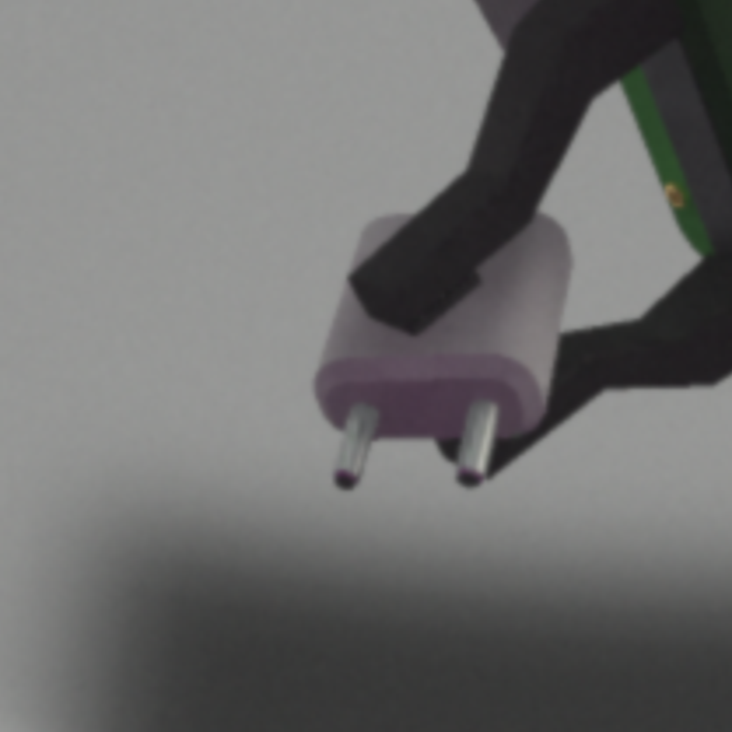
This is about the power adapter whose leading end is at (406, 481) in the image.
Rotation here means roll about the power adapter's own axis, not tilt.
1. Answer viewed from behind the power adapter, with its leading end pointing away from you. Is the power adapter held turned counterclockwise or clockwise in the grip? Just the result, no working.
counterclockwise
